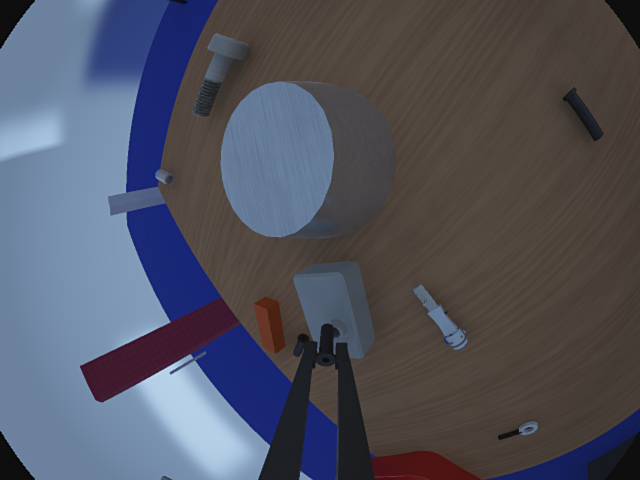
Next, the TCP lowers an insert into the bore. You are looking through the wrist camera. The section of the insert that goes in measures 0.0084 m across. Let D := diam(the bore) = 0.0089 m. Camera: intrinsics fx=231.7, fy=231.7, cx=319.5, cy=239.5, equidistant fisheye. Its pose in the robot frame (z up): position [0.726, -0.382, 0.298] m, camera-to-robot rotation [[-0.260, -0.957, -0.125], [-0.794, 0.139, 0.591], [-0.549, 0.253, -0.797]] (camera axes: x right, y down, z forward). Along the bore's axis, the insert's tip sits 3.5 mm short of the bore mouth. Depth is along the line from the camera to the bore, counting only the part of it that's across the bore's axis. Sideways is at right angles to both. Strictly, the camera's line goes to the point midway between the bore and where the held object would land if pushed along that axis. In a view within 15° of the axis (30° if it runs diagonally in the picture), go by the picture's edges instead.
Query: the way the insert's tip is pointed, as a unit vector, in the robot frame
[0.16, 0.47, -0.87]
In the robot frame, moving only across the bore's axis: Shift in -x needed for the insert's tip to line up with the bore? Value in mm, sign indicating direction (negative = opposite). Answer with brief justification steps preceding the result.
Move right ≈ 5.0 mm, along [-0.75, -0.66, 0.00]
Move away from the camera ≈ 2.1 mm, along [-0.66, 0.75, 0.00]
x: 5.0 × -0.75 + 2.1 × -0.66 = -5.1 mm
Answer: +5.1
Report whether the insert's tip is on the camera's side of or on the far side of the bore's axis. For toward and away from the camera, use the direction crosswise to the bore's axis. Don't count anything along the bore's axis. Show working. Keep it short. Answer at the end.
Tip at [327, 328], bore at [334, 332]
Gap along the axis ≈ 3.5 mm
Pushed straight in, it lands at [330, 325]
Its miss has a component of 2.1 px towards the camera
Scale that way ≈ 1.0 px/mm
Offset = 2.1 / 1.0 = 2.1 mm
Answer: Camera's side
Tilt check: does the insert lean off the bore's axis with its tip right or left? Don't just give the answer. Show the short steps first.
Tip at [327, 328]
20 mm back along its center line: [326, 349]
If it were straight, that would be at [309, 345]
The difference has a component of 14.5 px right
At about 1.68 px/mm, that's 14.5 / 1.68 = 8.6 mm
Its back end leans asin(8.6 / 20) = 25° that way, so its tip points left
Answer: Left
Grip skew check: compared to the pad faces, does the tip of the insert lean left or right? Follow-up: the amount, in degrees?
0°
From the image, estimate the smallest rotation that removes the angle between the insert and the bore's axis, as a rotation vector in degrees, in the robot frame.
[-28, 10, 0]
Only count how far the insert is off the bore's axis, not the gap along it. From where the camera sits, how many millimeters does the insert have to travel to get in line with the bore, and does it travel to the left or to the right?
5.0 mm, to the right
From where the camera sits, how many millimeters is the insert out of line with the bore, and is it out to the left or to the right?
5.0 mm, to the left
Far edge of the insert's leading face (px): [324, 332]
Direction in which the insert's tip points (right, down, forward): [0.06, -0.31, 0.95]
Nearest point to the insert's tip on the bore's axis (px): [331, 335]
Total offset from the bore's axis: 5.4 mm
